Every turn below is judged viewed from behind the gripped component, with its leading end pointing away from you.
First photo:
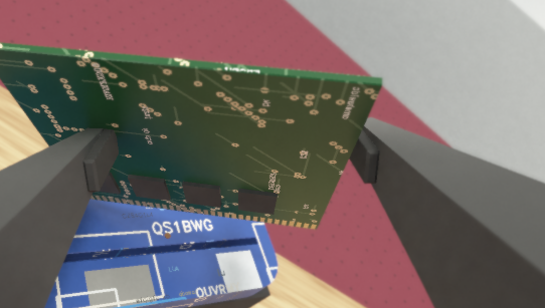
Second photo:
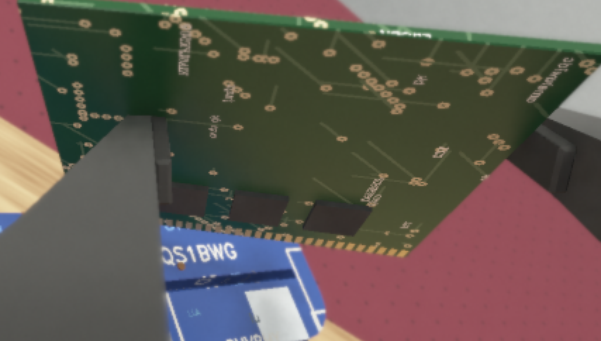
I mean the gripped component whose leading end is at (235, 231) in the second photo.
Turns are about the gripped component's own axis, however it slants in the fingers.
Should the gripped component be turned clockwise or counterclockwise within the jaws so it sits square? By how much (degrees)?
counterclockwise, 10°
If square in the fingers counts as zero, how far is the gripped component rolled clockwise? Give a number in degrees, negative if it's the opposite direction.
10
